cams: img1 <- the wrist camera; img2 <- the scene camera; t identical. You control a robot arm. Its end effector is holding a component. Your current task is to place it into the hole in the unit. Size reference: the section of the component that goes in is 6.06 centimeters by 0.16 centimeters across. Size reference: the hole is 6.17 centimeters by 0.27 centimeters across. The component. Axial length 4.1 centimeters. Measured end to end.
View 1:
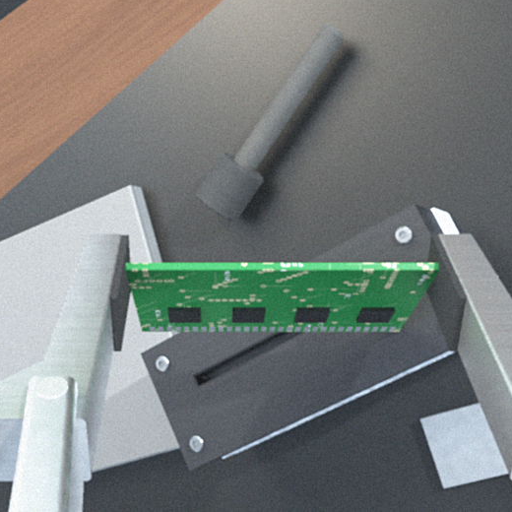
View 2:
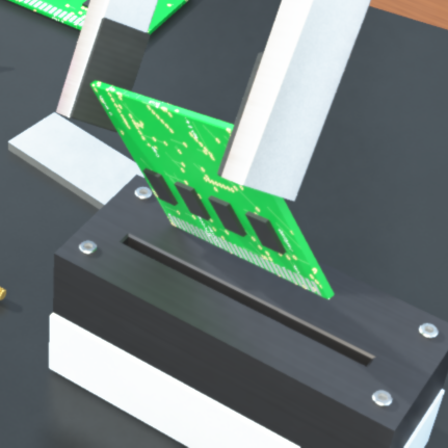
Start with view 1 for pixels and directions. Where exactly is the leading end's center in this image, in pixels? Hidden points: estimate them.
[270, 328]
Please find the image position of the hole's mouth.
[293, 331]
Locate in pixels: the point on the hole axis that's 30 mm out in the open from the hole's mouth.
[244, 337]
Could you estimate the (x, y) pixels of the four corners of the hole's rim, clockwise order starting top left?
[193, 376], [399, 269], [405, 280], [197, 386]
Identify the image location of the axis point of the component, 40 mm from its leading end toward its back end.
[282, 267]
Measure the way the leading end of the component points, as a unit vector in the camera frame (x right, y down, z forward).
[0.00, 0.39, 0.92]
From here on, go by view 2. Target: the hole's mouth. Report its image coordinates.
[242, 297]
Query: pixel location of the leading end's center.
[246, 256]
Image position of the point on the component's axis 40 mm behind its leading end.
[161, 105]
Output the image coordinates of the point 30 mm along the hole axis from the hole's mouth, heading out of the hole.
[258, 195]
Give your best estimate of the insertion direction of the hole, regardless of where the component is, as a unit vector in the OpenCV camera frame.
[-0.03, 0.74, 0.68]
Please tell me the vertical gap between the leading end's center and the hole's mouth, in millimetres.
14 mm
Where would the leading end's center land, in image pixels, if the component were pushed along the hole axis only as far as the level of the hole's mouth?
[239, 300]
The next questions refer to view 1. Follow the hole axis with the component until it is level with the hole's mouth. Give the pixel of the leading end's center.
[291, 326]
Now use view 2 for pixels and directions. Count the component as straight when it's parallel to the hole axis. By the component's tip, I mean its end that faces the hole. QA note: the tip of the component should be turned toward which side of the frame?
Left
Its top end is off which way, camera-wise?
Away from the camera.
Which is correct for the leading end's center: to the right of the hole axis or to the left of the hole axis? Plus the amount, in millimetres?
left, 1 mm
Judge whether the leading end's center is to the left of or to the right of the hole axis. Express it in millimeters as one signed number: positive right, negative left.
-1
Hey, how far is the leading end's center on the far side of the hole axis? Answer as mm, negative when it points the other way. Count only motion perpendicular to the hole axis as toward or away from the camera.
-1
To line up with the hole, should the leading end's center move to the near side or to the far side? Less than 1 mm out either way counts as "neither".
far side
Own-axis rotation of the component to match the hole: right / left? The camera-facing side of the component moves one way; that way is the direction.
right
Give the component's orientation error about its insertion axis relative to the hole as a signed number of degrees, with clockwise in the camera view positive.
22°
